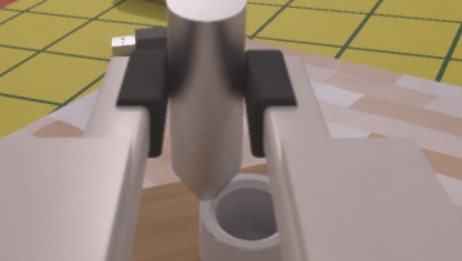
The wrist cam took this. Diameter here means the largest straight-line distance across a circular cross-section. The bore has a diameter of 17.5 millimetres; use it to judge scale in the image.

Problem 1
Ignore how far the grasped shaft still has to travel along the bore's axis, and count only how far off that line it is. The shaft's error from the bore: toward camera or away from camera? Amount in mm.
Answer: Toward camera, 1 mm.

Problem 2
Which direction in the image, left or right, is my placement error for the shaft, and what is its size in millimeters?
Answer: Left, 11 mm
